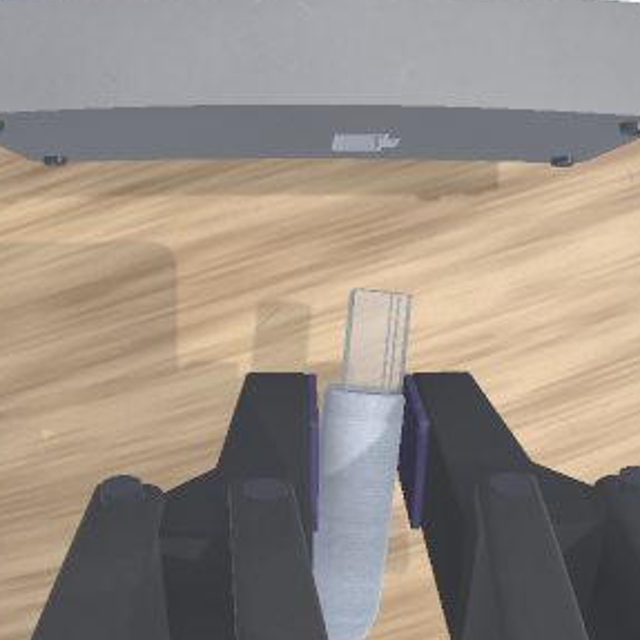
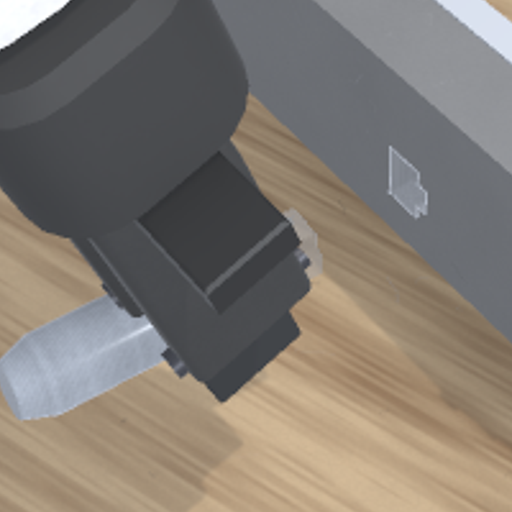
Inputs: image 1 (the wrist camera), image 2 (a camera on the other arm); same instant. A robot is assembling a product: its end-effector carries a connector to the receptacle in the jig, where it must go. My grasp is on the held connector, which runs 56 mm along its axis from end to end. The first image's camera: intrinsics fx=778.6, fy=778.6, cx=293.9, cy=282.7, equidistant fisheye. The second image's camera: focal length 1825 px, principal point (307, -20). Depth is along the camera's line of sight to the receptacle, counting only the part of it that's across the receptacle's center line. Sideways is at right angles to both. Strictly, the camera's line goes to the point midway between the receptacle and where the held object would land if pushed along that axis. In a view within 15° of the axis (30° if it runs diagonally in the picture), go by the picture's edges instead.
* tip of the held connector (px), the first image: (374, 291)
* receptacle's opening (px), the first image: (358, 142)
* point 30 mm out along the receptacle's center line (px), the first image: (359, 331)
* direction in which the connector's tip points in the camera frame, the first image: [0.10, -0.99, 0.02]
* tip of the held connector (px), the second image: (305, 241)
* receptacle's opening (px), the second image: (403, 182)
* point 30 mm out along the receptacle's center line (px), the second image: (269, 268)
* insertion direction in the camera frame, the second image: [0.79, -0.44, 0.43]
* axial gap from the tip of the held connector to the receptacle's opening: 23.6 mm
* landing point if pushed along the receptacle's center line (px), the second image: (411, 174)
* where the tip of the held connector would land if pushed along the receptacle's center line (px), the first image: (373, 137)
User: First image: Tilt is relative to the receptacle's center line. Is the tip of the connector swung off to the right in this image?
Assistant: Yes.
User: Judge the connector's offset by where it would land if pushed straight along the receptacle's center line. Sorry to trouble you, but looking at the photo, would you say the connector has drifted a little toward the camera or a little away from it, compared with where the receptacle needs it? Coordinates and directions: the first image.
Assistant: toward
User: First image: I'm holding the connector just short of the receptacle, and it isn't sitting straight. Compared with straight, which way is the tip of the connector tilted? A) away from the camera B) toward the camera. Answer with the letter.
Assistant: A
